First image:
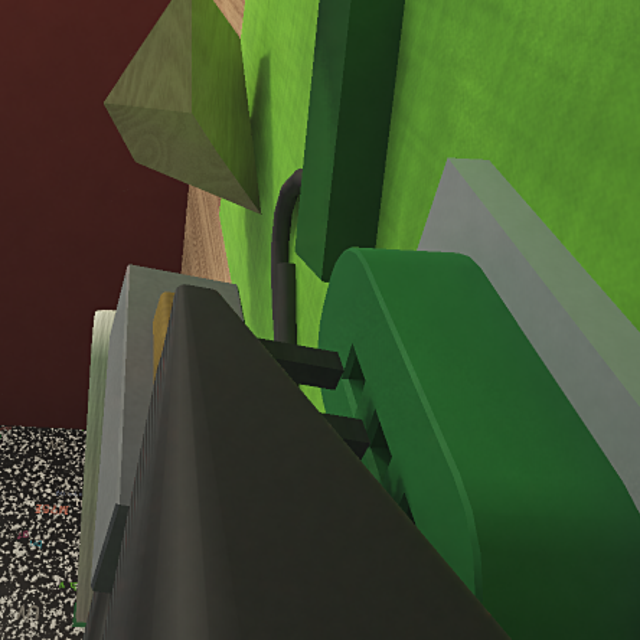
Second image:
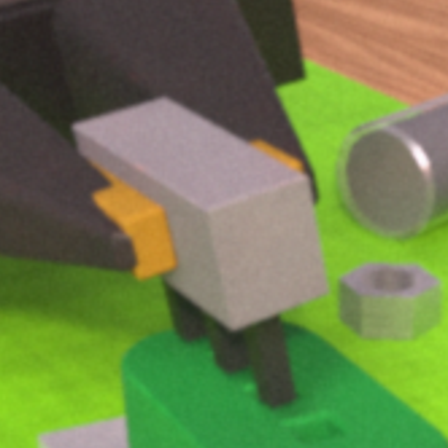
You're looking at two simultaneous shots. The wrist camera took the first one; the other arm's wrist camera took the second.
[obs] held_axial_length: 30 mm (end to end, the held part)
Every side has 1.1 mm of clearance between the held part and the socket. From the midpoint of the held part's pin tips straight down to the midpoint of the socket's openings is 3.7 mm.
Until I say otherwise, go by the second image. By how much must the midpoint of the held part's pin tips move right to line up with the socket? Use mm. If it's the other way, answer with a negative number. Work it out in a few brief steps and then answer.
Leading end at [233, 365], socket at [276, 390]
Gap along the axis ≈ 3.7 mm
Pushed straight in, it lands at [235, 390]
Its miss has a component of 41.2 px left
Scale that way ≈ 7.68 px/mm
Offset = 41.2 / 7.68 = 5.4 mm
Answer: +5.4
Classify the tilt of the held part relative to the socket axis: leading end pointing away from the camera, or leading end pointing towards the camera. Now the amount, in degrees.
away, 4°
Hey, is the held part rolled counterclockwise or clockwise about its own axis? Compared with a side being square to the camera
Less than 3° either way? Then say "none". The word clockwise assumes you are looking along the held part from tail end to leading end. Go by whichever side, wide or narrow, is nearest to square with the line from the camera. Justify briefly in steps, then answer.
Across its leading end, its midline runs from [221, 370] to [246, 360]
Square to the camera, that would run from [220, 367] to [247, 362]
So it's rolled about 22° counterclockwise
Answer: counterclockwise
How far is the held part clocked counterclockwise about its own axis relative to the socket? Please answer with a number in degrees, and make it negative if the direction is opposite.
+3
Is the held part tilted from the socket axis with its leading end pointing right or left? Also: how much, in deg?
right, 8°
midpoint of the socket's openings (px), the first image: [376, 451]
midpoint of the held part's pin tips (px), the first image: [360, 441]
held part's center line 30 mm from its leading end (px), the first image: [114, 400]
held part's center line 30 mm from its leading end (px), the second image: [184, 150]
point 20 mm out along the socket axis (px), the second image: [271, 249]
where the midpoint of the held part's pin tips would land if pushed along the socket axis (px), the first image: [391, 443]
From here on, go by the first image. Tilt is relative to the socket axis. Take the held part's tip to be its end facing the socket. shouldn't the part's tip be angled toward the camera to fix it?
yes
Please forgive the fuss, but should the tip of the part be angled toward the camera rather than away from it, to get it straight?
Yes
